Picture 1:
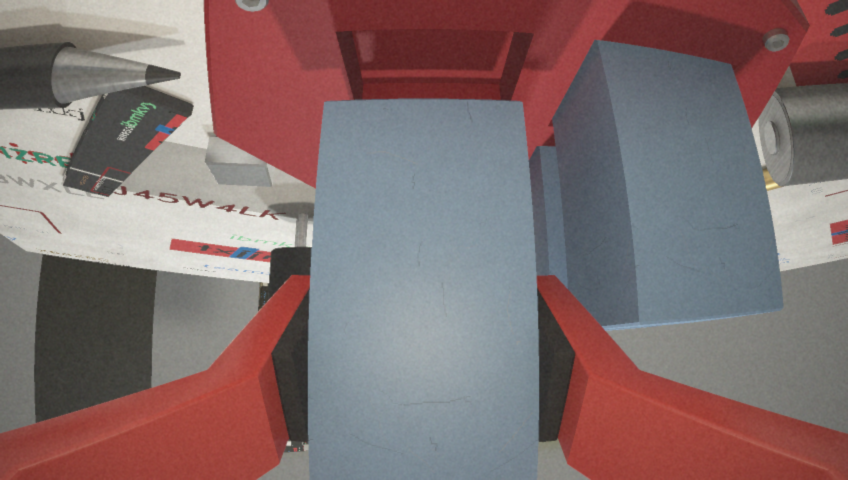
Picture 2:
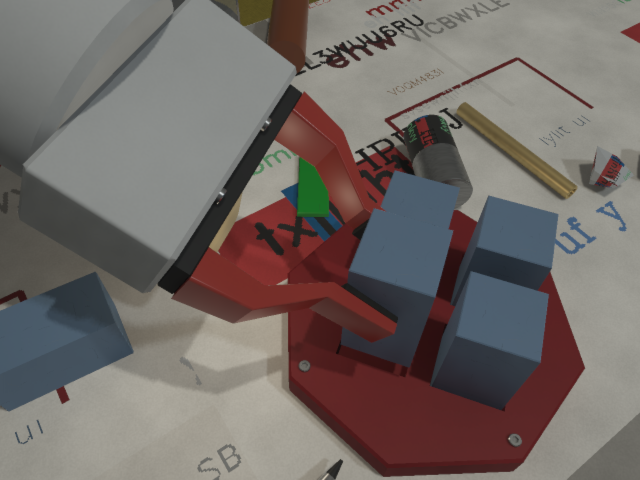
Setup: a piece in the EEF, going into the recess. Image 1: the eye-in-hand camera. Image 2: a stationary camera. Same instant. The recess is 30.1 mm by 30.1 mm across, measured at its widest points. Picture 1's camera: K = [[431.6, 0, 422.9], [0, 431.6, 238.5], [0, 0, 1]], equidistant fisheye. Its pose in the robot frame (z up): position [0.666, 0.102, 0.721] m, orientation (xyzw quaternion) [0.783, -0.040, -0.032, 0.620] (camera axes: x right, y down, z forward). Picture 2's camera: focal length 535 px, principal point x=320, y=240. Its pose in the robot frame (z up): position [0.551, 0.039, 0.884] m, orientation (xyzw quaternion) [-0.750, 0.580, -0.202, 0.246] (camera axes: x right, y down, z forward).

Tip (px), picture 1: x=423, y=141
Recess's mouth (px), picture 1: x=433, y=83
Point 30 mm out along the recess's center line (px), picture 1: x=434, y=247
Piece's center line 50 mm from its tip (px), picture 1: x=423, y=448
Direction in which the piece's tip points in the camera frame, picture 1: [0.00, -0.97, 0.23]
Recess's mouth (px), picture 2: x=380, y=334
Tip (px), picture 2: x=384, y=326
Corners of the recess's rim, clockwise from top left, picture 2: x=357, y=295, x=422, y=316, x=405, y=377, x=335, y=353
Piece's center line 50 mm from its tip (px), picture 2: x=401, y=255
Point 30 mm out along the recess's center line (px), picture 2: x=388, y=298
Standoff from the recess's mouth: 11.2 mm
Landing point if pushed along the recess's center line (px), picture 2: x=381, y=338
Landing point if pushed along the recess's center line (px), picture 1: x=423, y=86
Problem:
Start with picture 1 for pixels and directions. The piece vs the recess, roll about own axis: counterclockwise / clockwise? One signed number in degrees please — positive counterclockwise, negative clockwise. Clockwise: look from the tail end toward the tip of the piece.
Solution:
0
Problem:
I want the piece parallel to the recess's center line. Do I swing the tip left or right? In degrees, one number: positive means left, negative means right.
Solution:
0
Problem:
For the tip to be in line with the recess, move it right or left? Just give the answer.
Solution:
Right
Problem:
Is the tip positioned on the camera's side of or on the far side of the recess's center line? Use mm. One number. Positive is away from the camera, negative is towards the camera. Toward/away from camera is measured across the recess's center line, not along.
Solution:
+1.0
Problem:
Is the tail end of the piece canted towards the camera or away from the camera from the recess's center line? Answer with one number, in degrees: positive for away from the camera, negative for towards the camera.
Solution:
0
